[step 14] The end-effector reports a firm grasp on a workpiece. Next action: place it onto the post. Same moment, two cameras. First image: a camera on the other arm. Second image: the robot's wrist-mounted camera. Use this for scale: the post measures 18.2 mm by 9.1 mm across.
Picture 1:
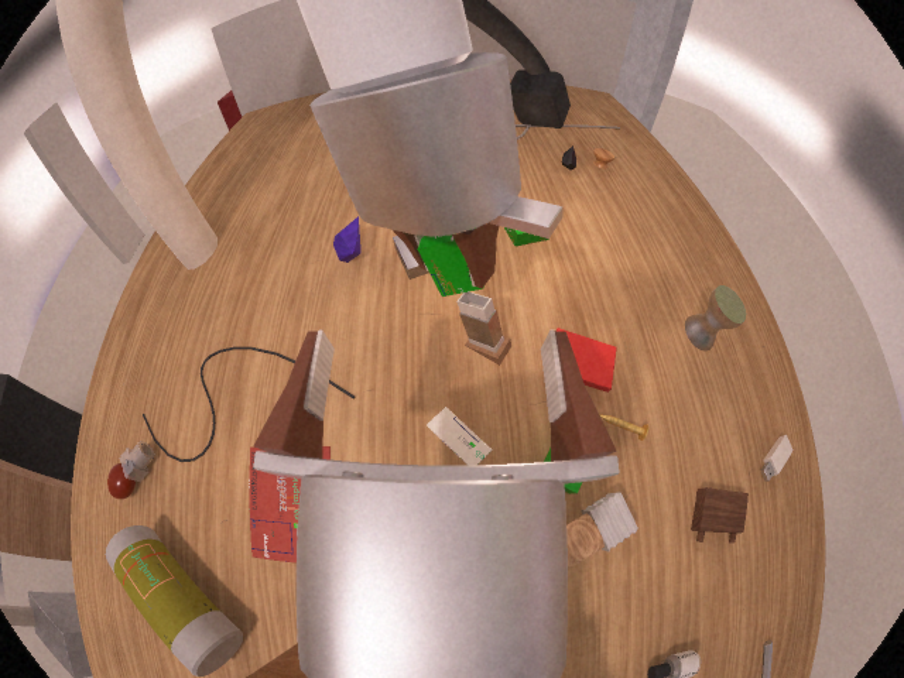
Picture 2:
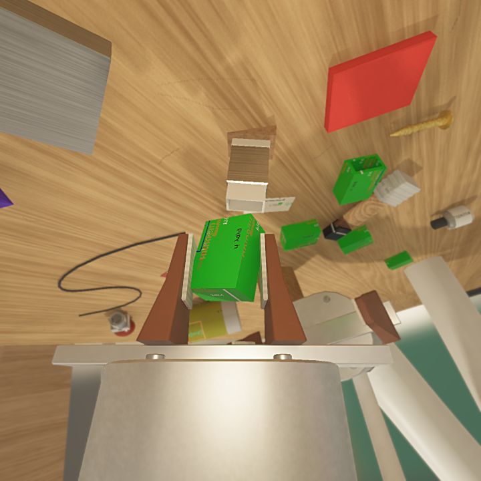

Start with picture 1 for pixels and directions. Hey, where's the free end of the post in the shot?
[474, 299]
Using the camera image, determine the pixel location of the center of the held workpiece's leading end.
[463, 284]
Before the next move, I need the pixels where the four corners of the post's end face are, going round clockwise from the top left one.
[465, 290], [491, 298], [483, 310], [456, 301]
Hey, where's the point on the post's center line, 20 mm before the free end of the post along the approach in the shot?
[465, 274]
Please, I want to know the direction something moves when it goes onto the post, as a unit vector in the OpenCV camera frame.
[0.26, 0.59, 0.76]
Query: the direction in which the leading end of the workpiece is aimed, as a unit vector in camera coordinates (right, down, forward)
[0.34, 0.62, 0.71]
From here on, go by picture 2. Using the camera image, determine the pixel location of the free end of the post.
[245, 205]
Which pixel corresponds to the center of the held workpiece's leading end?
[235, 226]
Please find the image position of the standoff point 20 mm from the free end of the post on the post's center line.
[241, 242]
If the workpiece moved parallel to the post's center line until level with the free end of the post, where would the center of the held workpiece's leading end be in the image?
[237, 205]
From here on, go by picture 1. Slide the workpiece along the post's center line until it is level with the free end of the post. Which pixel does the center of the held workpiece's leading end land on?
[468, 298]
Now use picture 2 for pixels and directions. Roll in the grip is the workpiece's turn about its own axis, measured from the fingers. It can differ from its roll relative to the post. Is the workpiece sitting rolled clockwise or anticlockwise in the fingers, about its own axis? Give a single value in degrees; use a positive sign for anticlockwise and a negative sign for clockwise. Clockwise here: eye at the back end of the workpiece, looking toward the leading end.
29
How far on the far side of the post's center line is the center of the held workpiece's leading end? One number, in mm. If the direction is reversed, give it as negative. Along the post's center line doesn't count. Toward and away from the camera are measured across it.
1
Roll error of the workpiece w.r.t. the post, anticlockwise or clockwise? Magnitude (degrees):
anticlockwise, 29°
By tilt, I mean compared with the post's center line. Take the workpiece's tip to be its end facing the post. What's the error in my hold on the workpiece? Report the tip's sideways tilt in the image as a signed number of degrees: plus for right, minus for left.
6°
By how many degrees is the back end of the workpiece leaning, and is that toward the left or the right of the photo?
6°, toward the left.
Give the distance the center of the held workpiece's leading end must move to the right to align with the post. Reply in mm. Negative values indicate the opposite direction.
4
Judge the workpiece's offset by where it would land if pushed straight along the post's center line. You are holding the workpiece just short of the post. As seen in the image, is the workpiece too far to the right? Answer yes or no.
No
